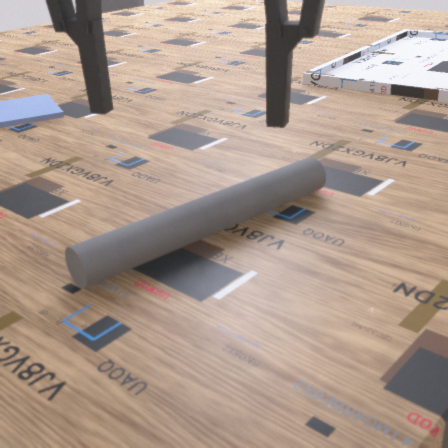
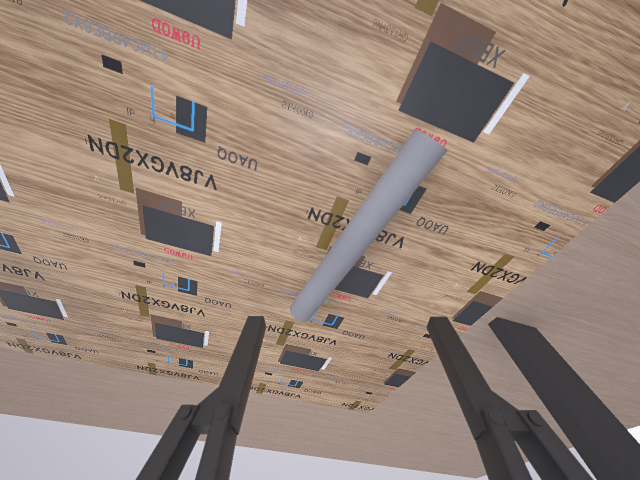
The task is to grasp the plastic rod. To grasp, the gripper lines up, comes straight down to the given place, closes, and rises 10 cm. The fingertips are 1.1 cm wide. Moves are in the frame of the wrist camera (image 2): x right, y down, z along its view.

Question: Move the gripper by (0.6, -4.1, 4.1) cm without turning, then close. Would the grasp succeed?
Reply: No

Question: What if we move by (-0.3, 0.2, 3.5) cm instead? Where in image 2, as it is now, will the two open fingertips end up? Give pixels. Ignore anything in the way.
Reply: (273, 308) and (401, 308)

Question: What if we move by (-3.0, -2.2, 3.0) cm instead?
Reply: (234, 276) and (365, 275)

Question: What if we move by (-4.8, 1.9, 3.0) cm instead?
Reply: (209, 333) and (341, 333)

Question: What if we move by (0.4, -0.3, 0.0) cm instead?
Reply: (272, 317) and (435, 317)
